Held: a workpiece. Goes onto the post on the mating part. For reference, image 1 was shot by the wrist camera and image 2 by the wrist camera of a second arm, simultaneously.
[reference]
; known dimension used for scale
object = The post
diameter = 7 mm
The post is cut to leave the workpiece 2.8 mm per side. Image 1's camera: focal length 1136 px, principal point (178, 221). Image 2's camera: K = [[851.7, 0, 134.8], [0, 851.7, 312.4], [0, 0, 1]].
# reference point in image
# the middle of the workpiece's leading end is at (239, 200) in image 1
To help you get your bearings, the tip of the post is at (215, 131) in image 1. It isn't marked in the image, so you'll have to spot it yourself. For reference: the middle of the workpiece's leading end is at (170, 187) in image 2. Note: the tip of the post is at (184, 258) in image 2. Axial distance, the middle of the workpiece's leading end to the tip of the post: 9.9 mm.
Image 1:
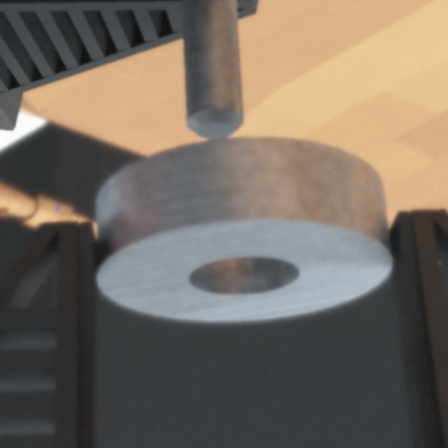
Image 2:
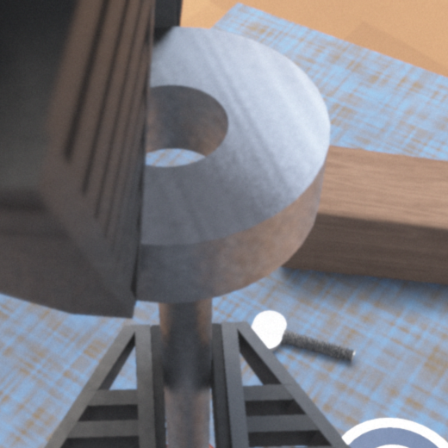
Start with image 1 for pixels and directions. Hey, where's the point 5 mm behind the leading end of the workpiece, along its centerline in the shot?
(241, 240)

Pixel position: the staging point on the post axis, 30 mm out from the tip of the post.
(228, 373)

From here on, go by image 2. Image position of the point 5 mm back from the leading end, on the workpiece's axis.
(169, 155)

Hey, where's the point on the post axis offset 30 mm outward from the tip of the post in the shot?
(179, 53)

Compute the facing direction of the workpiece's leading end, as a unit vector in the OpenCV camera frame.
[0.06, 0.59, 0.81]

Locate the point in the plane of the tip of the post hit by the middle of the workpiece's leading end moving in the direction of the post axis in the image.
(173, 244)

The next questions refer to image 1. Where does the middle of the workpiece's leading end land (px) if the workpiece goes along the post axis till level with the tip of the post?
(234, 124)

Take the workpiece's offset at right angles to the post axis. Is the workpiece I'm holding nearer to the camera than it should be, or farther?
It's nearer than it should be.

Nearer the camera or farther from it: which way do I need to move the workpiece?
Farther from it.

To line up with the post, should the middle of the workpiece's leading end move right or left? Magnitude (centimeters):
Left, 0.23 cm
